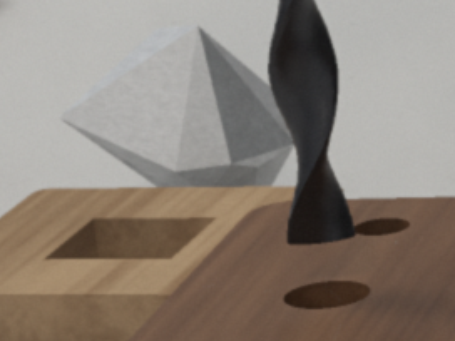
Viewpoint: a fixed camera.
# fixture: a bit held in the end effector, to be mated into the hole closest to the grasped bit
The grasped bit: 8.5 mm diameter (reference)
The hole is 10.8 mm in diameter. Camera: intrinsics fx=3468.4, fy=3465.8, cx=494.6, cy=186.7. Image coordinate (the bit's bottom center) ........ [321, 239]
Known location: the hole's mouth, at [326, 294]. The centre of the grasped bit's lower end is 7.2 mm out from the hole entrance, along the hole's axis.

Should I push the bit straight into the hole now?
Yes. It's lined up and straight, so push it straight in.
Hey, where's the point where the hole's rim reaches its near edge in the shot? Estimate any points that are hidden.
[328, 308]
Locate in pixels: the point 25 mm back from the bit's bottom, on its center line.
[299, 40]
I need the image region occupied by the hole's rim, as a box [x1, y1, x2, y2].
[283, 280, 370, 309]
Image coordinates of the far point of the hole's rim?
[325, 281]
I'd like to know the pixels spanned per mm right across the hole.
8.2
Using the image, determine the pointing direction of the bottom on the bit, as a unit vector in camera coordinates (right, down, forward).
[0.09, 0.96, 0.28]
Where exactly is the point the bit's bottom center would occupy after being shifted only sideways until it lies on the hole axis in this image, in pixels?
[320, 238]
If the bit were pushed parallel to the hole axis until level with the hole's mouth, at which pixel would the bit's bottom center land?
[327, 295]
